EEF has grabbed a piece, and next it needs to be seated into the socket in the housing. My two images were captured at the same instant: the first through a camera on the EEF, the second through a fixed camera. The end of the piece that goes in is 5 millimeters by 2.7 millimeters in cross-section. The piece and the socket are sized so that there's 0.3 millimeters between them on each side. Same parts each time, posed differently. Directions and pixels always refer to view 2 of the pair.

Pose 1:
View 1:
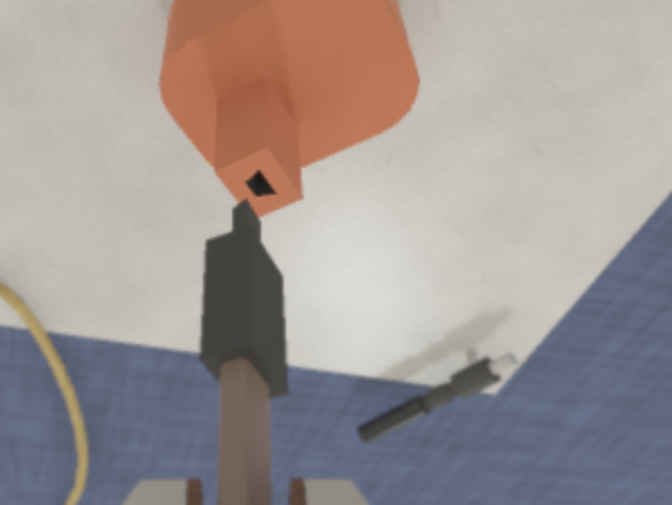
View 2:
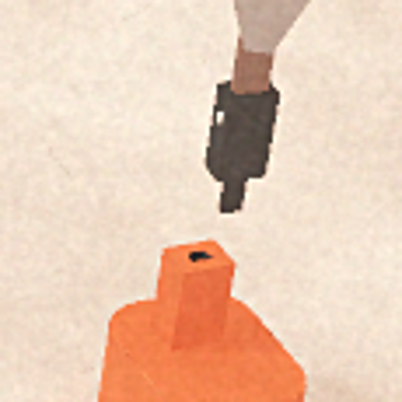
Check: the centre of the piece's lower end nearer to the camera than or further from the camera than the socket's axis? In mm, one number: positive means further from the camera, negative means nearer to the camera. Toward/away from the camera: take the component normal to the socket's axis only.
2.4
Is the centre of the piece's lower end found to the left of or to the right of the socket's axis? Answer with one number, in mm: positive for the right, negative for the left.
4.1
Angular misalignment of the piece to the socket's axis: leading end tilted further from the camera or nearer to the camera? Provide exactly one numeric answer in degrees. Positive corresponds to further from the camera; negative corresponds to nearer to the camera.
0
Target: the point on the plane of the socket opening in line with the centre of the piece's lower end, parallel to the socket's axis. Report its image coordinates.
[220, 252]

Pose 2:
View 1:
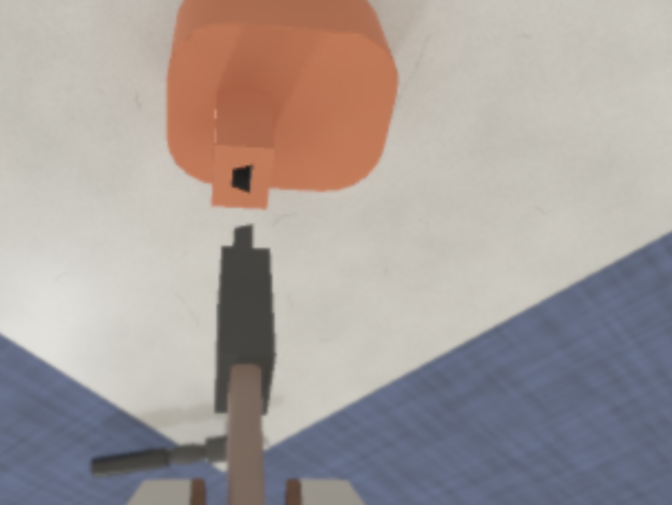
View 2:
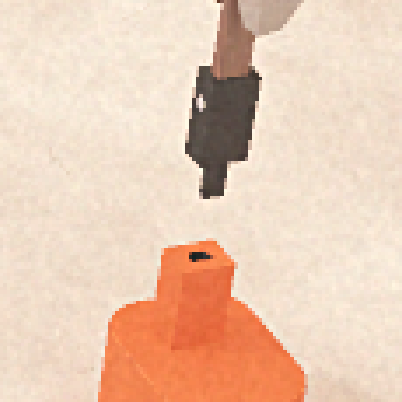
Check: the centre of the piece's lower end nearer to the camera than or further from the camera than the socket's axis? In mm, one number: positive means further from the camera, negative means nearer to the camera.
-0.1
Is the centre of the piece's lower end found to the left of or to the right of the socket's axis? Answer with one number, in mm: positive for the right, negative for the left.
-0.1
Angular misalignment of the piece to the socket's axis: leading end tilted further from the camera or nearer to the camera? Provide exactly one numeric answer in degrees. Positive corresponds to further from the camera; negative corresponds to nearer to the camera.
0
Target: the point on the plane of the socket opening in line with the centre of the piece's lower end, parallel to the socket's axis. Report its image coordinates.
[198, 256]

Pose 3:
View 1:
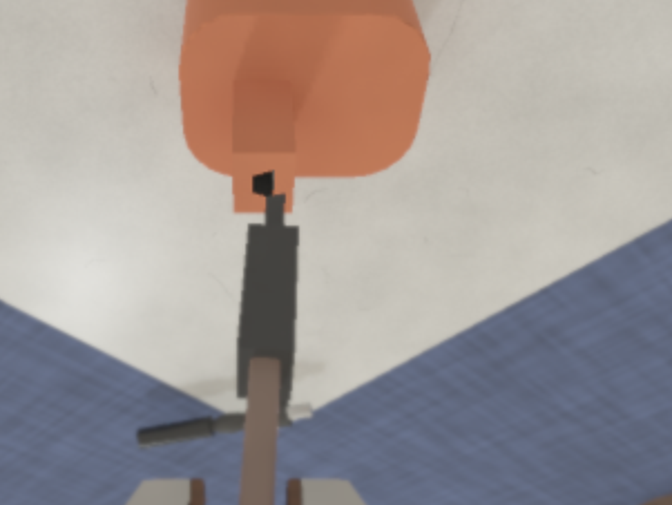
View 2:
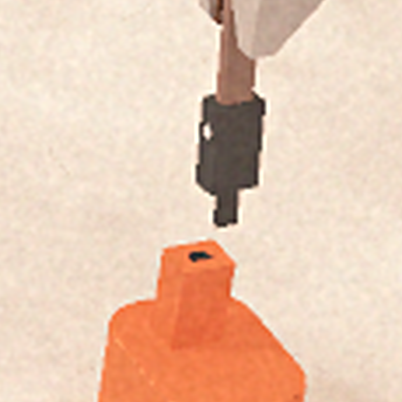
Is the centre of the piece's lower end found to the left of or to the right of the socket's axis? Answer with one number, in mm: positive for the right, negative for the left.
3.6
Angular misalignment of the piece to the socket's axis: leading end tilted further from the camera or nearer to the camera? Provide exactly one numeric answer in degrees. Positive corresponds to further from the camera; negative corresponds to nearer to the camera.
-2
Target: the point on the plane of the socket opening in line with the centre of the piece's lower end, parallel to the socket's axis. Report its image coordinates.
[217, 257]
